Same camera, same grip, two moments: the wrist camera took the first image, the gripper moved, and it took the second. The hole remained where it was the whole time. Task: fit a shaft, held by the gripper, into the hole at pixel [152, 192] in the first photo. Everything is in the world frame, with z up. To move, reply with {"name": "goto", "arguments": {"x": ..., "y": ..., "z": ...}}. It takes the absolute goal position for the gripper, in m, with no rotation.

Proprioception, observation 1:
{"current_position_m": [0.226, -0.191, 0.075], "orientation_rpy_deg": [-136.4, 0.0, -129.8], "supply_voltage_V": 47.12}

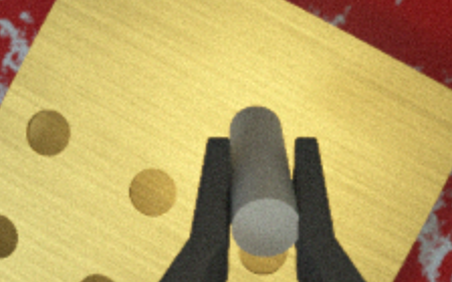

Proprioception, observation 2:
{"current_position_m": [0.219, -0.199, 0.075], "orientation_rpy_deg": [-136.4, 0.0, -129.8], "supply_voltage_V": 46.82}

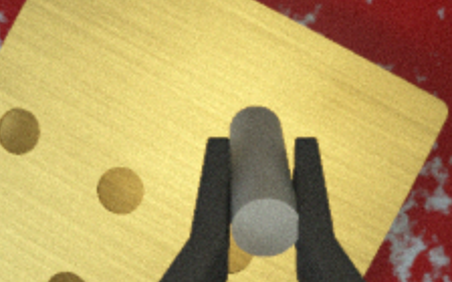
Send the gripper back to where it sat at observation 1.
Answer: {"name": "goto", "arguments": {"x": 0.226, "y": -0.191, "z": 0.075}}
